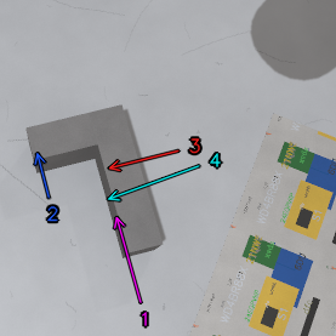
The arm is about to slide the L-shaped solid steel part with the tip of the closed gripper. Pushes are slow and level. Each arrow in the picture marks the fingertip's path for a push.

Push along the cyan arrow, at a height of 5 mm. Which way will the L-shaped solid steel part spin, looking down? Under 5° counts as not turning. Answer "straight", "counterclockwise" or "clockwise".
clockwise
